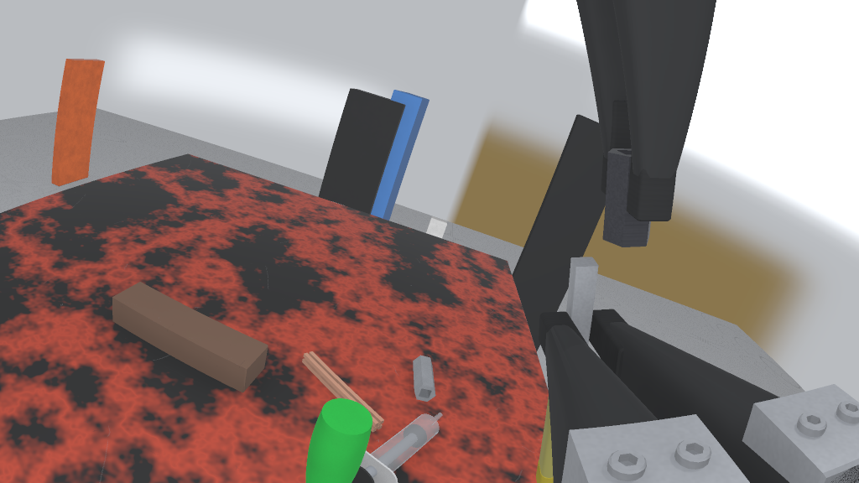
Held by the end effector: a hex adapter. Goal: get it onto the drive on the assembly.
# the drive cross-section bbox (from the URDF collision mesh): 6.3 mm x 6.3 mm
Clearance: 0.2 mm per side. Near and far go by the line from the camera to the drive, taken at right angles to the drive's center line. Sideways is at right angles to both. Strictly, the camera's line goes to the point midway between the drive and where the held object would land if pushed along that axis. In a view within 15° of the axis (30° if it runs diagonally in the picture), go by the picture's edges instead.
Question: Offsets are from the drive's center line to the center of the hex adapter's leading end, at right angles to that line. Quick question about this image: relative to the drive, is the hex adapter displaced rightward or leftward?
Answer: It's displaced rightward.
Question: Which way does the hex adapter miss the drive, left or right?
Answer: right
